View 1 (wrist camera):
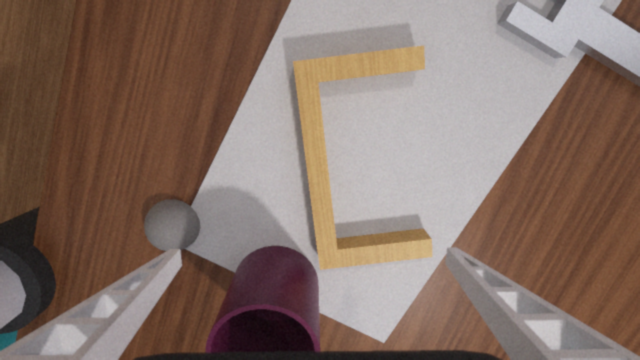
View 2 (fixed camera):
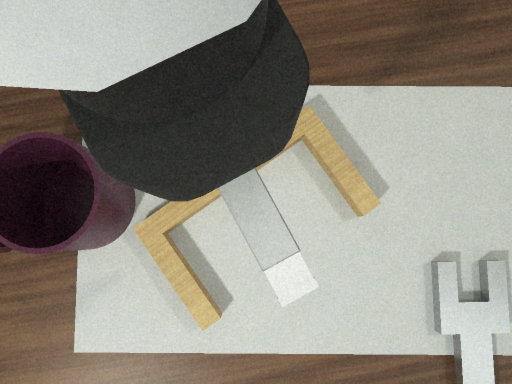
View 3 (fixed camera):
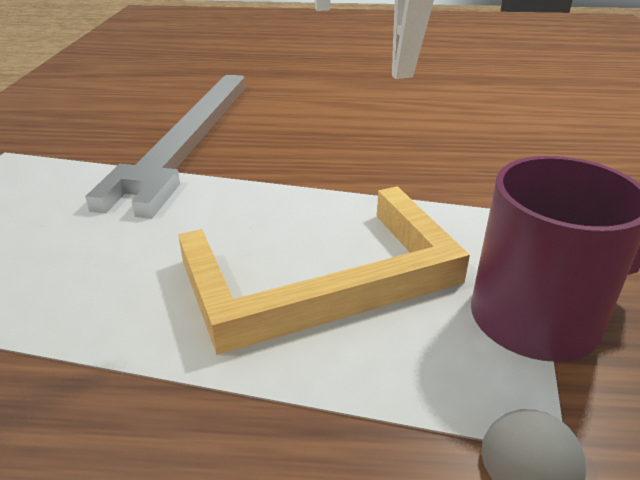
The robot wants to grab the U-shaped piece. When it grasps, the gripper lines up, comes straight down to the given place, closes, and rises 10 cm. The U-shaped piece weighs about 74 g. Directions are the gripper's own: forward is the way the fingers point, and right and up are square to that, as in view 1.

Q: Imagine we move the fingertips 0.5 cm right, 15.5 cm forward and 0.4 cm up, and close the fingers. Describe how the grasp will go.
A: It's held firmly, and lifts cleanly.

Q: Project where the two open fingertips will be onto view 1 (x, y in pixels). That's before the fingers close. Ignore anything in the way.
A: (256, 164) and (384, 163)
